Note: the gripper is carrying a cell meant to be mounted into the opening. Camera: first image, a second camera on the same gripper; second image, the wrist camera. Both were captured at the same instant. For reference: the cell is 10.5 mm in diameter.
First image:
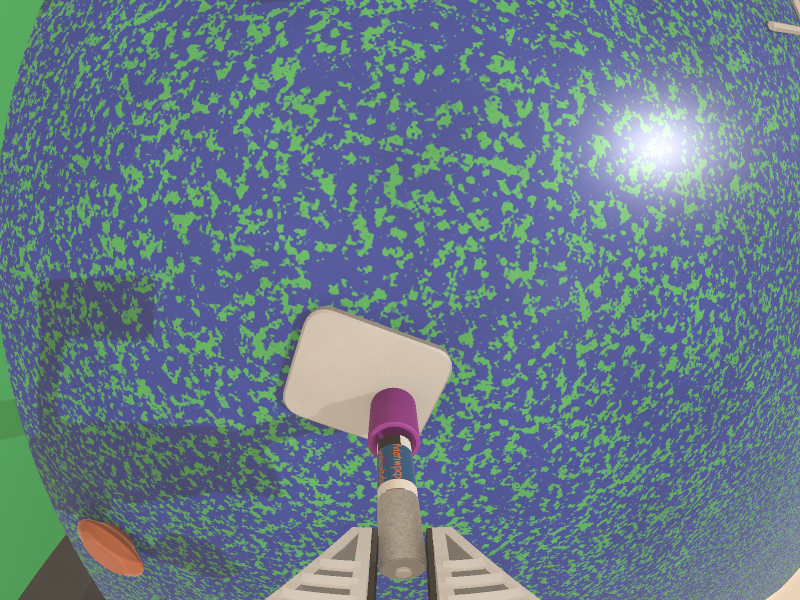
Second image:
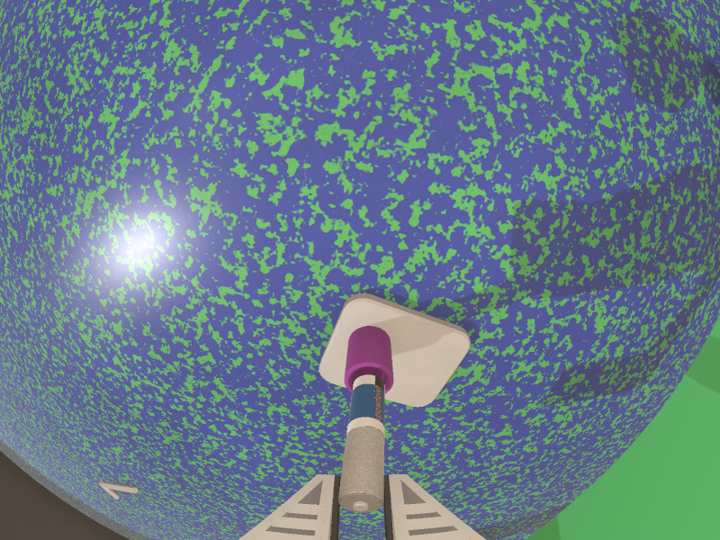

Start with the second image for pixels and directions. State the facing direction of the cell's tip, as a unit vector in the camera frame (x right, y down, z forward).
[0.06, -0.35, 0.93]
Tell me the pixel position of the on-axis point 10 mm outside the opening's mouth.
x=368, y=403
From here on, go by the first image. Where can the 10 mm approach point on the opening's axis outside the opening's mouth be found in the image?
x=394, y=464
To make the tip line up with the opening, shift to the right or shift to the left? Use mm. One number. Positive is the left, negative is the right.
0.0
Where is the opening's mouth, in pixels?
x=393, y=444
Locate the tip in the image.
x=393, y=446
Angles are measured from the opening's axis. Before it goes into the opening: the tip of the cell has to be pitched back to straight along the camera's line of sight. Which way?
Away from the lens
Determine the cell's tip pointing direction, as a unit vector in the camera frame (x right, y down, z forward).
[-0.06, -0.30, 0.95]
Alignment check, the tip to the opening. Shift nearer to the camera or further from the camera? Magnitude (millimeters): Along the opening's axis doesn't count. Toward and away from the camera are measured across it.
0.3 mm further
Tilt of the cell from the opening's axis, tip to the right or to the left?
left
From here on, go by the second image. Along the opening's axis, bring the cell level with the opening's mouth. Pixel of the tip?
x=368, y=382
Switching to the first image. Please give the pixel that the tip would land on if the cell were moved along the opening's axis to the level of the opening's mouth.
x=393, y=443
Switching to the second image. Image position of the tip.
x=368, y=386
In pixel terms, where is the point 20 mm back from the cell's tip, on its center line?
x=365, y=431
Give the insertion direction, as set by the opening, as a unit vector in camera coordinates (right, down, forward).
[0.03, -0.39, 0.92]
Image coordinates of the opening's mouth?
x=368, y=381
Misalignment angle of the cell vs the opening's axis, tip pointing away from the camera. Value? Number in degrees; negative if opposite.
2
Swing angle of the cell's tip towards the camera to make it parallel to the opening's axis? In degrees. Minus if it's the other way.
2
